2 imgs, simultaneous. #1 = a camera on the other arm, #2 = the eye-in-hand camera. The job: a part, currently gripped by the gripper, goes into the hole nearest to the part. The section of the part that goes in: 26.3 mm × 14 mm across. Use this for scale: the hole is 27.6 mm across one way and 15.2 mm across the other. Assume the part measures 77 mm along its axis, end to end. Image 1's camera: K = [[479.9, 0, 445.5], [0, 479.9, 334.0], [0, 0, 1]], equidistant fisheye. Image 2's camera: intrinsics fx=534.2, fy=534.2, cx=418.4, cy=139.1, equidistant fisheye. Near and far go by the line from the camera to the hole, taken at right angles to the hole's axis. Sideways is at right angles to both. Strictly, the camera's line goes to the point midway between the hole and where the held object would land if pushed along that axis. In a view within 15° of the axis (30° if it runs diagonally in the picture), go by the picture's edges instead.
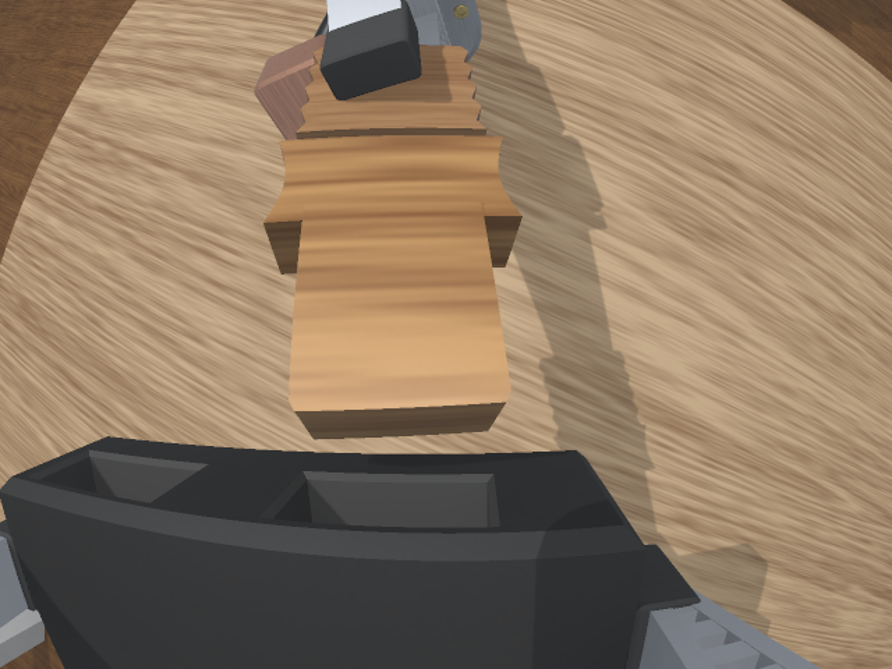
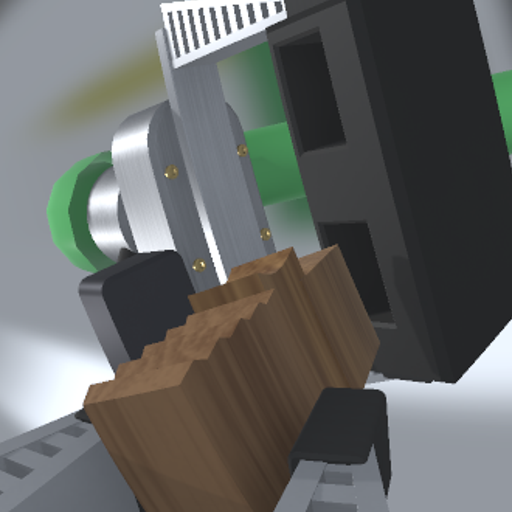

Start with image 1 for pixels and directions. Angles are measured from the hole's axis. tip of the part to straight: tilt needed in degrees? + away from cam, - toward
+31.1°
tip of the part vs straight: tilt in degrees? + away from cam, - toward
-31.1°
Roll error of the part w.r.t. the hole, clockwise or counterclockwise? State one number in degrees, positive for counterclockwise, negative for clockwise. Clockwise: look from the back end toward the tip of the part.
+9.8
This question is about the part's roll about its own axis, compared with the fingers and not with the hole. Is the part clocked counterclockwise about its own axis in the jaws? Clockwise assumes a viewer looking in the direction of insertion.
Yes
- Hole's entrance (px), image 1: [385, 497]
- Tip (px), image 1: [400, 423]
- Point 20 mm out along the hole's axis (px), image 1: [377, 348]
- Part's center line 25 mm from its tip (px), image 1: [393, 262]
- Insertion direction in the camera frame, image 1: [0.03, 1.00, 0.08]
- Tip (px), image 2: [333, 302]
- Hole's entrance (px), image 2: [356, 275]
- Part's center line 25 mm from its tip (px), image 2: [306, 341]
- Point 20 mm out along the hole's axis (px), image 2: [301, 309]
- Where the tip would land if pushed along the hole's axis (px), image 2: [359, 284]
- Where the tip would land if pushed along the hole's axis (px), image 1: [404, 496]
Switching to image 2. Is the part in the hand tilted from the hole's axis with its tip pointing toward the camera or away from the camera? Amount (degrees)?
30.2 degrees away
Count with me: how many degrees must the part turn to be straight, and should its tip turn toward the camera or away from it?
30.2 degrees, toward the camera.
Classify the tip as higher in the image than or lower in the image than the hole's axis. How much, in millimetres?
2.5 mm lower
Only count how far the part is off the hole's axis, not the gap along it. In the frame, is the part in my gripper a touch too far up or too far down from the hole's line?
down
